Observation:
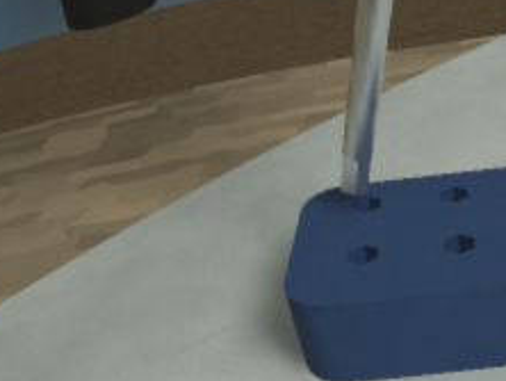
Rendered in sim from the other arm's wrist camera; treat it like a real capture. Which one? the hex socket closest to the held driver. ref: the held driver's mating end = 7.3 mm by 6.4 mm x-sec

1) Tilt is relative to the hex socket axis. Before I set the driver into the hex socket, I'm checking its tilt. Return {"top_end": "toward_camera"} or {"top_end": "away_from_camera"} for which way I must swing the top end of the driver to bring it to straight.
{"top_end": "away_from_camera"}
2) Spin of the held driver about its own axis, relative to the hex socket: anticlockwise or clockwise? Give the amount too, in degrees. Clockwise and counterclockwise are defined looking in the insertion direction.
Can't tell exactly from this view: somewhere between 10.0° clockwise and 26.0° anticlockwise. I'd look again from closer, or from another side.
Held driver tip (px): (353, 188)
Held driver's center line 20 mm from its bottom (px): (361, 115)
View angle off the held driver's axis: 56.5°
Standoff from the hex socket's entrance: 5 mm
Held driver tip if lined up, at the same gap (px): (363, 187)
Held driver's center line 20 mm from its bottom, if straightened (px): (339, 113)
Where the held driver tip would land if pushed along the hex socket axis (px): (357, 206)
